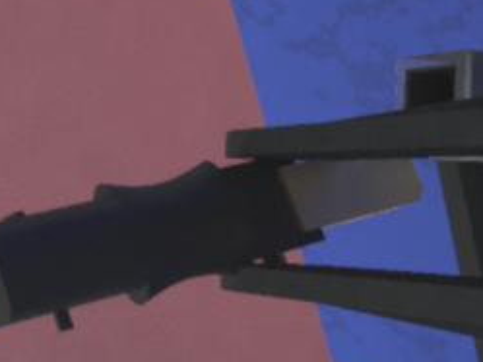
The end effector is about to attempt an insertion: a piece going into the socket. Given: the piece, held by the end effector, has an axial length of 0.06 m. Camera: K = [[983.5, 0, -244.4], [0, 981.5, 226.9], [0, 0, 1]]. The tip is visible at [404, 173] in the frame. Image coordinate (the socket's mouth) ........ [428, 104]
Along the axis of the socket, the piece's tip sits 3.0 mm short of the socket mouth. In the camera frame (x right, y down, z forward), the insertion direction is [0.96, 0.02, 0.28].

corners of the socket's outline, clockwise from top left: [407, 71], [453, 65], [450, 139], [404, 141]
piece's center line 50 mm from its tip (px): [64, 257]
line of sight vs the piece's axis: 36°
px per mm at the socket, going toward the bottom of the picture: 8.6
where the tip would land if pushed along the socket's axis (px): [424, 173]
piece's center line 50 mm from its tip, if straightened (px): [30, 158]
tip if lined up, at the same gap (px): [408, 103]
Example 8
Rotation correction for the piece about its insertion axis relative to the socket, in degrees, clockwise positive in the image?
+17
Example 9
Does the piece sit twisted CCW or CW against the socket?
It sits twisted 17° CCW.
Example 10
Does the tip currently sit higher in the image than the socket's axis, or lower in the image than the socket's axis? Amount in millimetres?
lower, 8.2 mm
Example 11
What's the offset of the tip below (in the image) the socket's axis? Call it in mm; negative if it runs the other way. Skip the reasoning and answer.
8.2
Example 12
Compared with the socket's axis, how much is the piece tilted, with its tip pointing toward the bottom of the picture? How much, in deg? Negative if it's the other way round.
-11
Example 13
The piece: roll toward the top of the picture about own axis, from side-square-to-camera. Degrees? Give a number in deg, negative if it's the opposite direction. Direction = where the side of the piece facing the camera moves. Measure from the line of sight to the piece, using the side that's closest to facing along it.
5
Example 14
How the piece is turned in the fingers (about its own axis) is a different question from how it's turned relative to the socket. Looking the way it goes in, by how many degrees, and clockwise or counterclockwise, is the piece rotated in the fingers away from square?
It's rotated 18° counterclockwise away from square.
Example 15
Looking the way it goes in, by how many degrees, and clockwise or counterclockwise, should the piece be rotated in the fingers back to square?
It should be rotated 18° clockwise back to square.
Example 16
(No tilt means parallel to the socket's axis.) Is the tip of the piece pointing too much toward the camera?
No
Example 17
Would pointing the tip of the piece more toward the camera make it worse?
No
